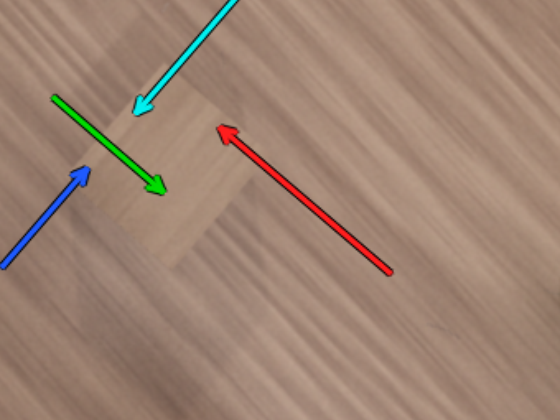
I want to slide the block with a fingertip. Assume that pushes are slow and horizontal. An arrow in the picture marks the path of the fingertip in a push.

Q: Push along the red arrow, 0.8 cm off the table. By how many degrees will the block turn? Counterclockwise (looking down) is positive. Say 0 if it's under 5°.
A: 29
